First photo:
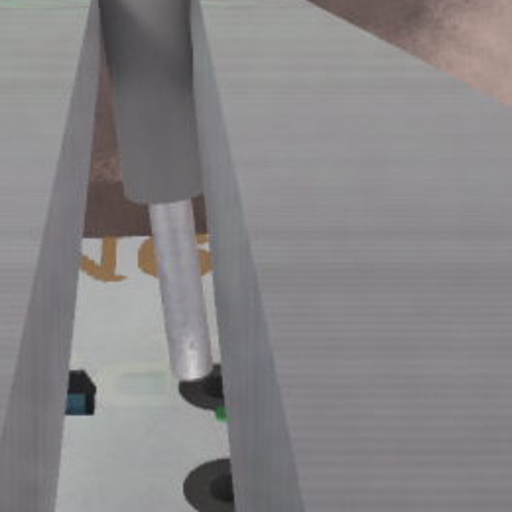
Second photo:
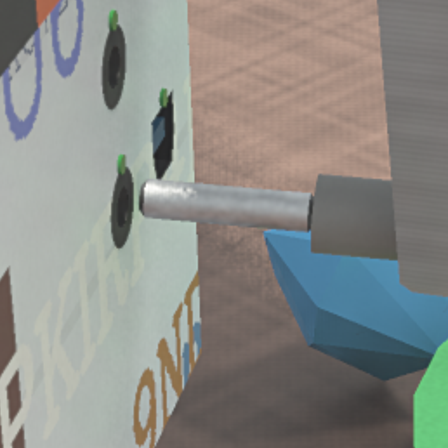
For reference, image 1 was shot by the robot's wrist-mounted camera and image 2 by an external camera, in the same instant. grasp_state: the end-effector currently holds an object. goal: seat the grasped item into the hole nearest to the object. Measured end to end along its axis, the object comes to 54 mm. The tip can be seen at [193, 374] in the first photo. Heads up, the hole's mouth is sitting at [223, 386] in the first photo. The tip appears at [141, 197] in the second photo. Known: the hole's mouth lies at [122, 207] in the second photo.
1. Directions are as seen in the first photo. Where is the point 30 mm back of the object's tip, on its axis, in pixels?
[150, 61]
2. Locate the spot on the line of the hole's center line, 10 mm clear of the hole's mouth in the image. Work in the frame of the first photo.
[219, 285]
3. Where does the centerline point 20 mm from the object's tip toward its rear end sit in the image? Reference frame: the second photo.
[334, 215]
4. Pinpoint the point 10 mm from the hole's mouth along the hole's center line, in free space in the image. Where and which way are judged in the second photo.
[217, 215]
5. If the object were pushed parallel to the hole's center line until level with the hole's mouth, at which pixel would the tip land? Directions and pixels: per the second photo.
[129, 196]
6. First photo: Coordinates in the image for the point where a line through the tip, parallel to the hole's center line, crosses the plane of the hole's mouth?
[193, 387]
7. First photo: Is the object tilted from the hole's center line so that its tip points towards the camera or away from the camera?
Towards
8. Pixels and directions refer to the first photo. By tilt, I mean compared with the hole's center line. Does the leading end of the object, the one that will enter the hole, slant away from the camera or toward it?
toward
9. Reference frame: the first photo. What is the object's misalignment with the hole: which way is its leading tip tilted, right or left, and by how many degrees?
Right, 6 degrees
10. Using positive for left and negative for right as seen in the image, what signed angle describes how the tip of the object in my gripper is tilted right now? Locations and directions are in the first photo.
-6°
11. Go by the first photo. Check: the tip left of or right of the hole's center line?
Left
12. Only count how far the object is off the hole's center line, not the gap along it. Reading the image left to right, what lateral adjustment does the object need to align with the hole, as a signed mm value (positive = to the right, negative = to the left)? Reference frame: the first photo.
+2.7 mm
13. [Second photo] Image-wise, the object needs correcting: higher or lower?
Lower
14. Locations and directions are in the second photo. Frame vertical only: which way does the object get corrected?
Toward the bottom
